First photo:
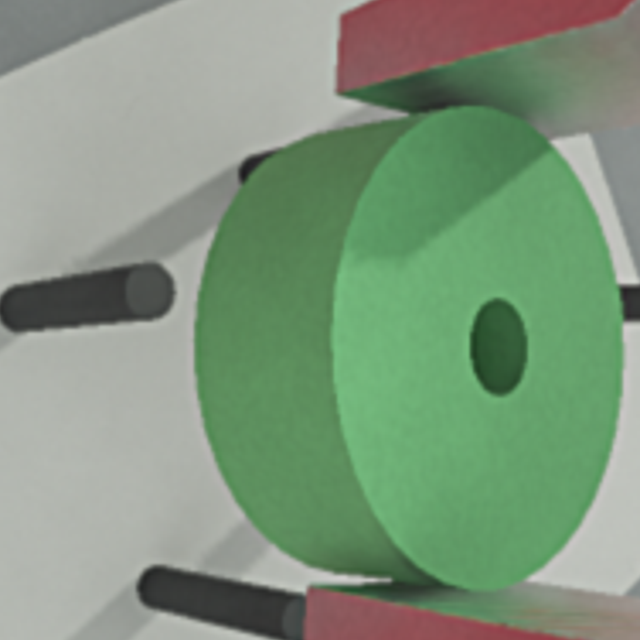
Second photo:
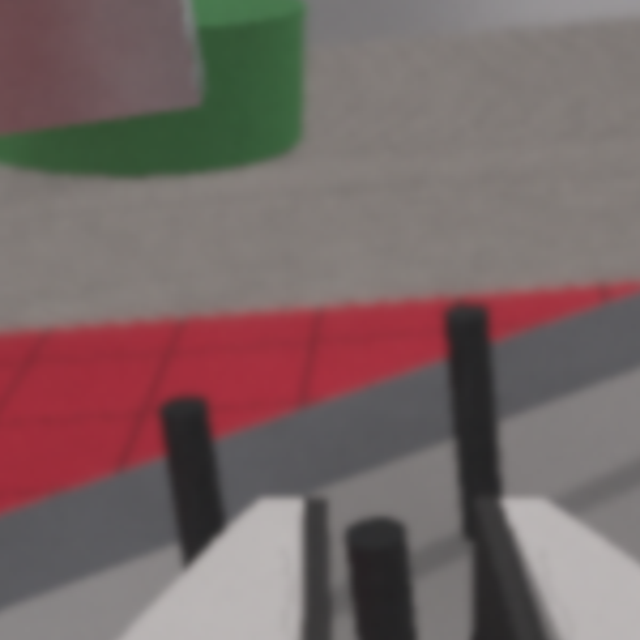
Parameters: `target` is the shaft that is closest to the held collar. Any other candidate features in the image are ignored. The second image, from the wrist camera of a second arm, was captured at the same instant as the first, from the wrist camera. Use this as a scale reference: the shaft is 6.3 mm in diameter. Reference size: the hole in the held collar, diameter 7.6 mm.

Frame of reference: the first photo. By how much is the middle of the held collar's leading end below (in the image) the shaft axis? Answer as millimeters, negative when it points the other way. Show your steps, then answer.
Leading end at (360, 351), shaft at (151, 291)
Gap along the axis ≈ 35.2 mm
Pushed straight on, it lands at (147, 360)
Its miss has a component of 68.4 px toward the bottom of the picture
Scale that way ≈ 9.53 px/mm
Offset = 68.4 / 9.53 = 7.2 mm
So: 7.2
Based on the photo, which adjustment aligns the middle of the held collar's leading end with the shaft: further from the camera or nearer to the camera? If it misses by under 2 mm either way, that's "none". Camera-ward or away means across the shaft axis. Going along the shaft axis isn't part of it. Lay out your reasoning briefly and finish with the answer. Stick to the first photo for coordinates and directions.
The first photo: leading end at (360, 351), shaft at (151, 291)
The second photo: leading end at (130, 134), shaft at (183, 405)
Let g be the gap along the axis, d the offset away from the first photo's camera, and s the offset downward in the first photo
s ≈ 7.2 mm
In the first photo it looks 16.8 mm out along the axis: 0.51 g + 0.86 d - 0.04 s = 16.8
In the second photo it looks 29.6 mm out along the axis: 0.92 g - 0.39 s = 29.6
Solving: g = 35.2 mm, d = -1.0 mm
So: none
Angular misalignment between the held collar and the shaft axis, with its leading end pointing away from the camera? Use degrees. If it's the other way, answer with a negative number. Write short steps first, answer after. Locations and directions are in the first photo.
Leading end at (360, 351)
10 mm back along its center line: (453, 348)
If it were straight, that would be at (442, 349)
The difference has a component of 12.6 px further from the camera
At about 9.23 px/mm, that's 12.6 / 9.23 = 1.4 mm
Its tail end leans asin(1.4 / 10) = 8° that way, so its leading end points nearer to the camera
So: -8
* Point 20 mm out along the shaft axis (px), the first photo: (260, 277)
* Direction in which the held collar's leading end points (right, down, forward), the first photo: [-0.77, -0.02, 0.64]
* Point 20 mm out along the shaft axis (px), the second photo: (158, 247)
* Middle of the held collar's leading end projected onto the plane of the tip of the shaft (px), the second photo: (176, 430)
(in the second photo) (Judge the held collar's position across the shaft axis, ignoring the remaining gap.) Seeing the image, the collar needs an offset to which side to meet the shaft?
The right
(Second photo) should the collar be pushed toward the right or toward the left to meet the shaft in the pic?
toward the right
